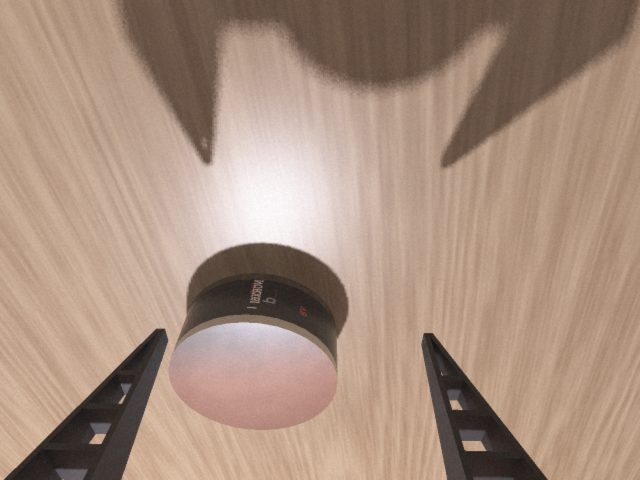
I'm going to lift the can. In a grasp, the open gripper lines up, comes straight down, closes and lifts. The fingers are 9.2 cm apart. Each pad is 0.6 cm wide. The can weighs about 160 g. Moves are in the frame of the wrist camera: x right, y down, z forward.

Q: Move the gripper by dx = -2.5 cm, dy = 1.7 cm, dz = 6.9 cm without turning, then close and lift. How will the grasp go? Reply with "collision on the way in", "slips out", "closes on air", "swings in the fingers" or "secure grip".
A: secure grip

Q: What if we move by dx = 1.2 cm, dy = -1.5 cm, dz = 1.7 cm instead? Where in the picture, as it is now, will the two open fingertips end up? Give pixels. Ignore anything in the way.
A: (212, 286) and (442, 290)
